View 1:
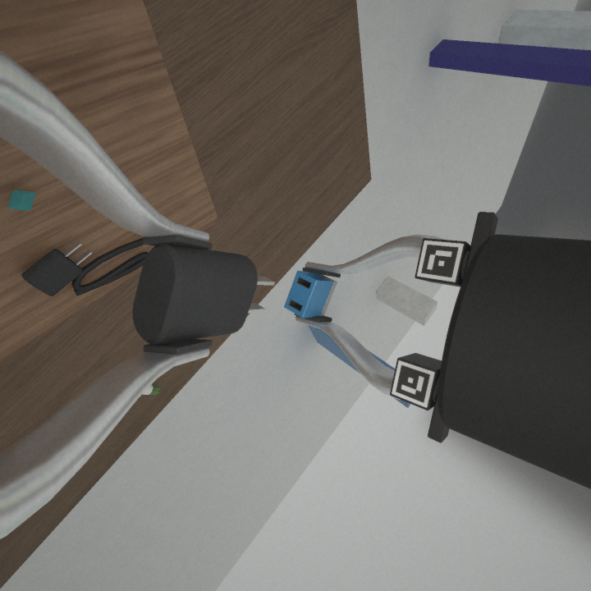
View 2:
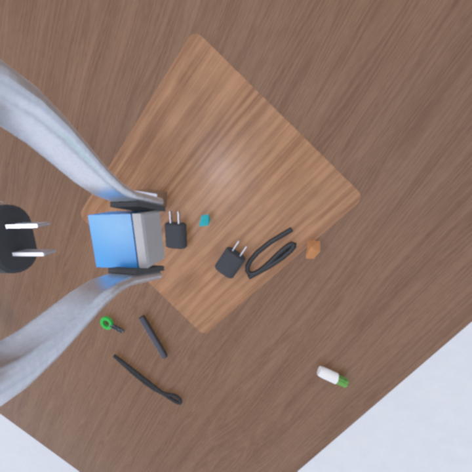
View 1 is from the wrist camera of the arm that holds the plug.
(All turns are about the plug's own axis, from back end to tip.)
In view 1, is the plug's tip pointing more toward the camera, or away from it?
Away
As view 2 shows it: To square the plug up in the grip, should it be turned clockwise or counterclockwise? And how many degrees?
24° clockwise
